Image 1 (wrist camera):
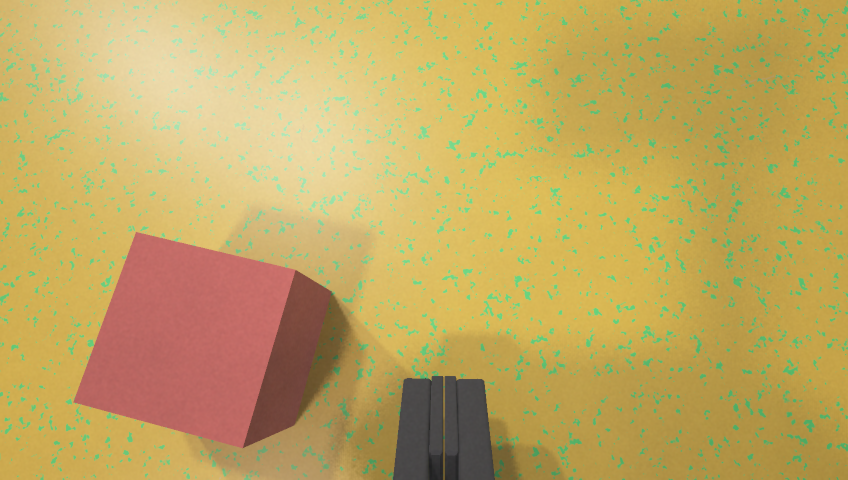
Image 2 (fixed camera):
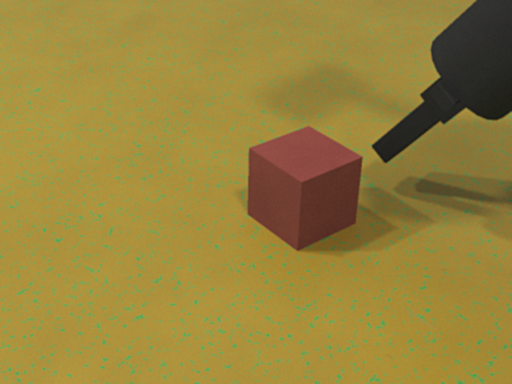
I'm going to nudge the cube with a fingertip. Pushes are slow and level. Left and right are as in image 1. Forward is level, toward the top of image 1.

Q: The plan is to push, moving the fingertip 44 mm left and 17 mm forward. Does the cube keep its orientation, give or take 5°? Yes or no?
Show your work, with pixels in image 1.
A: The push goes from (443, 394) to (237, 311).
In image 1, it goes mostly left.
The center of mass is at (223, 338).
The push's line passes above the center of mass.
Pushing left, above the center of mass, turns it counterclockwise.
Answer: No

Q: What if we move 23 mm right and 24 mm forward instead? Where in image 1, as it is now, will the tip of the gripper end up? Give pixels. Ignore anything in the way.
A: (553, 277)
